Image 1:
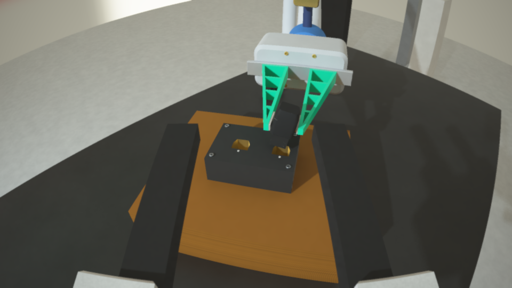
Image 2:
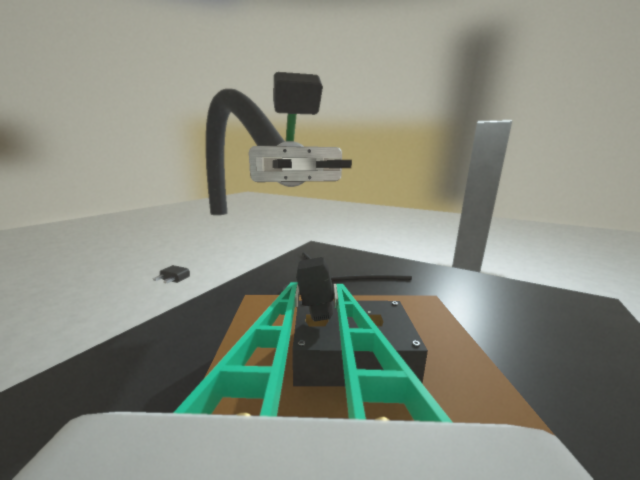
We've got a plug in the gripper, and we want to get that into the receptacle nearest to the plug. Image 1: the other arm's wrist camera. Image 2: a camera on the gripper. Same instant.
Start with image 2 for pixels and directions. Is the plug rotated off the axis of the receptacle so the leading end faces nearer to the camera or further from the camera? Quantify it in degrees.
0°
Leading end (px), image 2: (322, 314)
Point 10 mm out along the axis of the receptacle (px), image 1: (281, 141)
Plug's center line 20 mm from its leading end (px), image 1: (284, 125)
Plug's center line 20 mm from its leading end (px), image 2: (316, 289)
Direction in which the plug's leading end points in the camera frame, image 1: [-0.20, 0.74, 0.65]
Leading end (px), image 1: (278, 142)
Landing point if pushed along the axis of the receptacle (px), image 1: (278, 147)

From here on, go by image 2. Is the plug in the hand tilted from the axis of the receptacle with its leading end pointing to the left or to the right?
Right

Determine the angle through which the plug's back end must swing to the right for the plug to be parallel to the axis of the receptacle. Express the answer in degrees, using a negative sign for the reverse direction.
12
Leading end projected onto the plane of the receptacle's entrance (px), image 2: (321, 322)
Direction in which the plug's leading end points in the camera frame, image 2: [0.19, 0.93, 0.30]
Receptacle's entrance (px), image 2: (317, 320)
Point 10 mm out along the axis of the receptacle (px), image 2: (317, 307)
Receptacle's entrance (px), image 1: (281, 150)
